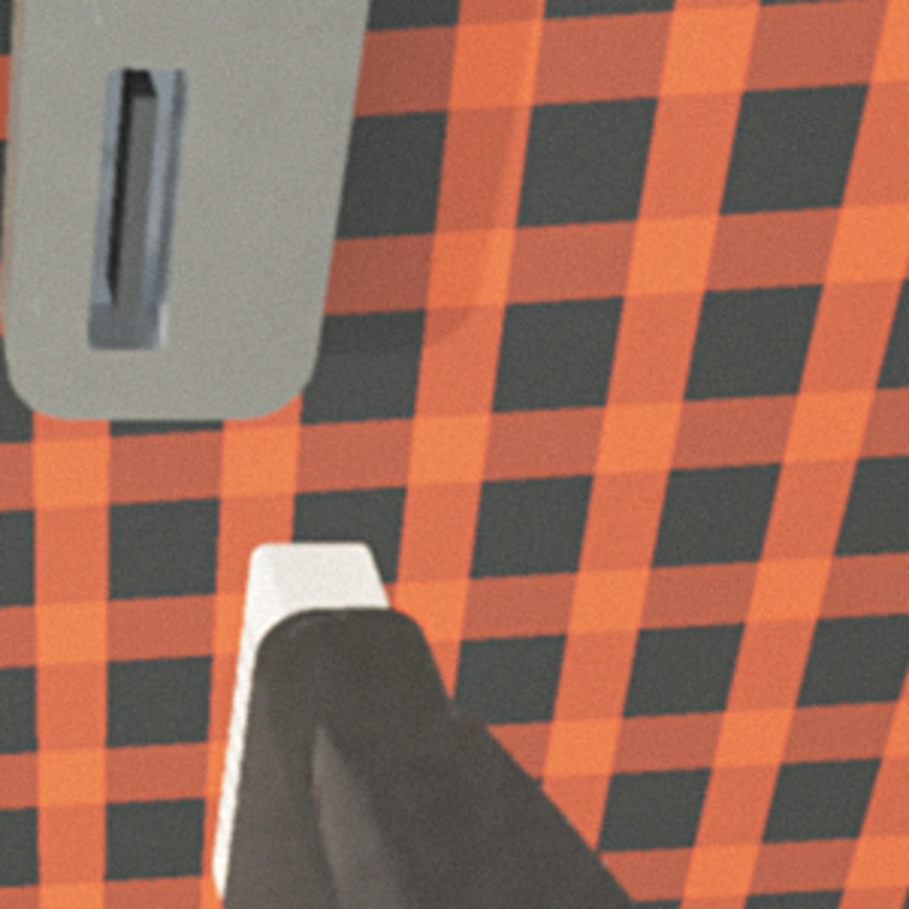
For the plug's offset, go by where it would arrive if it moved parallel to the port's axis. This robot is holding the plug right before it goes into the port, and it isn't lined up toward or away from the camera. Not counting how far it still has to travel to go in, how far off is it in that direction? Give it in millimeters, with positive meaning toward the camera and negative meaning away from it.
-2.0 mm
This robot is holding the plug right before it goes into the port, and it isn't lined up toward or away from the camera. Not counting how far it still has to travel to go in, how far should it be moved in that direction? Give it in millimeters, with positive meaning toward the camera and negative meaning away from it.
+2.0 mm
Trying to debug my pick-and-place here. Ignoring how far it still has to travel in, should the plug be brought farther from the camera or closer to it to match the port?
Closer
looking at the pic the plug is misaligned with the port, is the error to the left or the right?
to the right
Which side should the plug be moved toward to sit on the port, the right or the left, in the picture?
left
